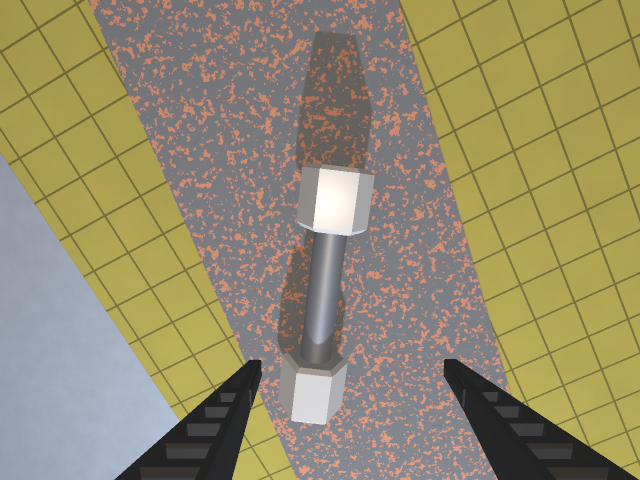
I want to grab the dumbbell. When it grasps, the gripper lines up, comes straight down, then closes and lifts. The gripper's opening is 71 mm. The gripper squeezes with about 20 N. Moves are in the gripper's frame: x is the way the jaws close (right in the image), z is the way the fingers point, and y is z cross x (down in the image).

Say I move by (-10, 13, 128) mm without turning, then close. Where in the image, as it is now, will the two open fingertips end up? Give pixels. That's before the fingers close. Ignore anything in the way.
(279, 290) and (372, 289)

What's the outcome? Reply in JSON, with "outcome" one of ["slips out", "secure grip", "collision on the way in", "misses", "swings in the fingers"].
{"outcome": "secure grip"}

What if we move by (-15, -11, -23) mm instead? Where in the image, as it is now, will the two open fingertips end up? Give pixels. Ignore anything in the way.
(199, 377) and (422, 376)

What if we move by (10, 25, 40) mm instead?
(296, 368) and (433, 367)

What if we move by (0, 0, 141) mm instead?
(293, 269) and (383, 268)
